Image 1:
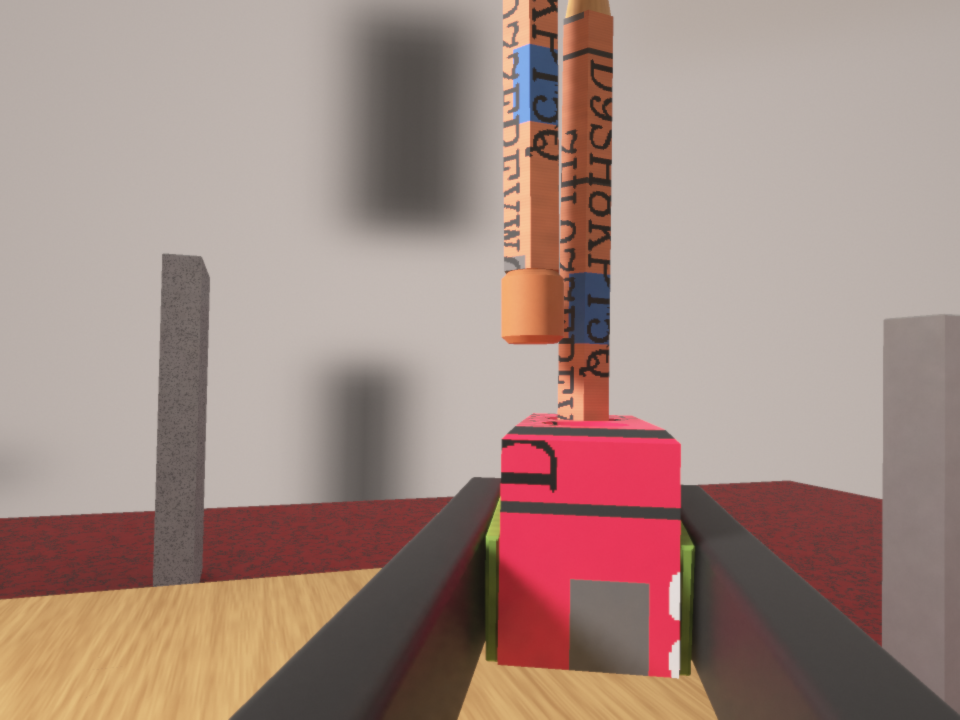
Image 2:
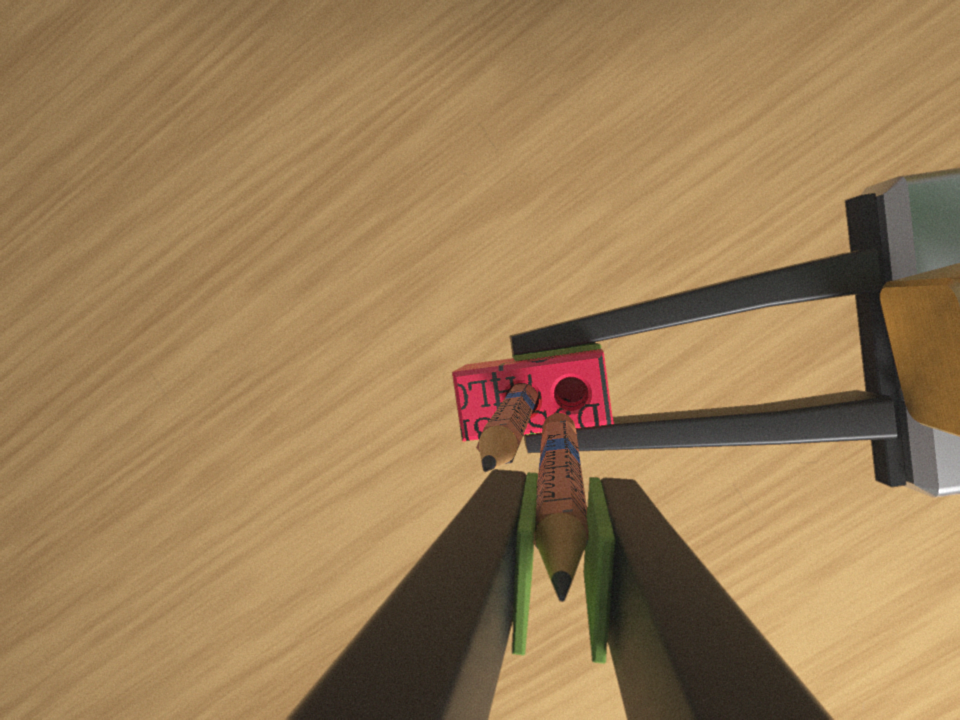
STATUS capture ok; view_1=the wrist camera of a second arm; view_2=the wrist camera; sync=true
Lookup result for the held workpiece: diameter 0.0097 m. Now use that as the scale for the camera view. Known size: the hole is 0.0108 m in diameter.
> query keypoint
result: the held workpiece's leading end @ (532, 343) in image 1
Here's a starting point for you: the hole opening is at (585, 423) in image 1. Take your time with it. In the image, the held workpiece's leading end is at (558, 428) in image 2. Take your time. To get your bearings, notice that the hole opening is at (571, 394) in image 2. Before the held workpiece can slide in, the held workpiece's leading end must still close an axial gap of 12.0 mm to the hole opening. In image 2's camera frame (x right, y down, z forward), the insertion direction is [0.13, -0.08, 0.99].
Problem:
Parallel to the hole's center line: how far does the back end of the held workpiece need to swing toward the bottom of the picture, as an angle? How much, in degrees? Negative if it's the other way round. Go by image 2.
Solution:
-1
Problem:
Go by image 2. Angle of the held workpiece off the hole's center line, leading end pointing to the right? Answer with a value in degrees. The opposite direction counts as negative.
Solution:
-1
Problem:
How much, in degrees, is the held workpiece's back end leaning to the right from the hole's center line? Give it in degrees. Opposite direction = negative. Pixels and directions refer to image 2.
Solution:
1
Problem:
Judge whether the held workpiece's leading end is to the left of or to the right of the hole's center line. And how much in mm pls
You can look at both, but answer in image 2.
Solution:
Left, 3 mm
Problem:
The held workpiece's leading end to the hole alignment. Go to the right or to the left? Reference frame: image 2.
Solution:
Right
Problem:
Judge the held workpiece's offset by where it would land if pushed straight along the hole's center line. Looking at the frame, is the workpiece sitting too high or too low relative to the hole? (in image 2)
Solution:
Too low
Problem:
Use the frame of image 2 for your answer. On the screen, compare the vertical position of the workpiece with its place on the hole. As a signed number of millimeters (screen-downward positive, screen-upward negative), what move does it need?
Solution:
-9 mm
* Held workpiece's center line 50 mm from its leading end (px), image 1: (530, 24)
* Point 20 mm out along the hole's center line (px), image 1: (586, 287)
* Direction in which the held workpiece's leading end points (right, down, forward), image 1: [0.00, 1.00, -0.02]
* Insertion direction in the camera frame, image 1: [-0.02, 1.00, -0.04]
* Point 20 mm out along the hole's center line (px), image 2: (571, 403)
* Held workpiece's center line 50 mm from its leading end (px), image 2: (559, 474)
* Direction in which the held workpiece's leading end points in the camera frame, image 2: [0.11, -0.10, 0.99]
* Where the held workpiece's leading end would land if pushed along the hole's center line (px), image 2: (559, 421)
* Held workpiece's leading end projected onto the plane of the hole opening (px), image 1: (531, 420)
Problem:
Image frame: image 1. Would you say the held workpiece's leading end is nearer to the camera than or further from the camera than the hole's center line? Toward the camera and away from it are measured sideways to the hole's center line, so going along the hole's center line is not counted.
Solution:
Further
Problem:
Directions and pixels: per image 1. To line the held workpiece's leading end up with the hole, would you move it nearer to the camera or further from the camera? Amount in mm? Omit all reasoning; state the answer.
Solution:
Nearer, 5 mm
